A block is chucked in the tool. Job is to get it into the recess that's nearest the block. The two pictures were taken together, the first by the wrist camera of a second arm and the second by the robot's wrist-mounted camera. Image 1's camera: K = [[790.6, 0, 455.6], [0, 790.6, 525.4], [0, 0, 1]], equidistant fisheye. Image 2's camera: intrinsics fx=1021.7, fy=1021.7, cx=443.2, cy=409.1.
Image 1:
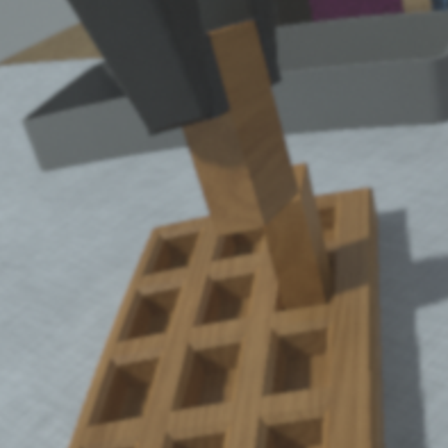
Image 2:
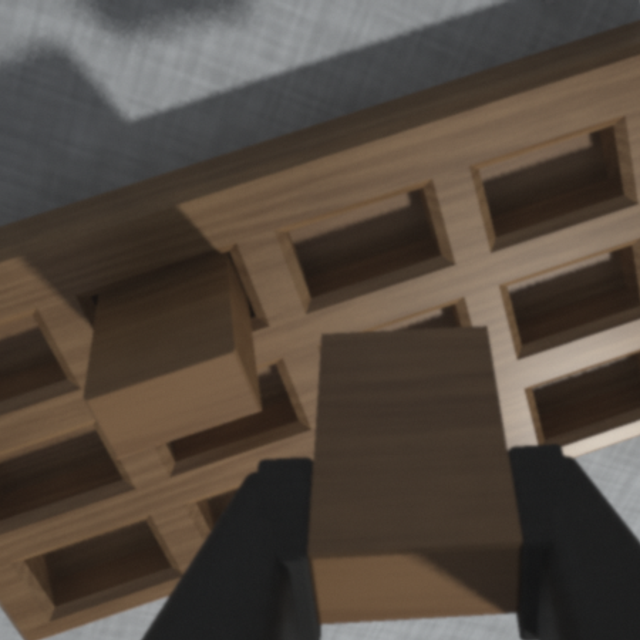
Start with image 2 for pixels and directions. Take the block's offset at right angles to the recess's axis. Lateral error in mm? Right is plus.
-1 mm
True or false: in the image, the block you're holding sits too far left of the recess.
True
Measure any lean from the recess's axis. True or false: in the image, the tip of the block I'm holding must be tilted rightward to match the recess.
False
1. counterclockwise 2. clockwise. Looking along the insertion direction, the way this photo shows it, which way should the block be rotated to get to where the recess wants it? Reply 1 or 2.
1
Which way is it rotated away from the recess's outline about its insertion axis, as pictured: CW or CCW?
CW
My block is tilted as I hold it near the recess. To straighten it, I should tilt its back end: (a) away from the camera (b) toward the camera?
b
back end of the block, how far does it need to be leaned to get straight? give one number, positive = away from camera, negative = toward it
-3.6°
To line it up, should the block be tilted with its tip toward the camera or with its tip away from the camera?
Tilt it 3.6° with its tip away from the camera.
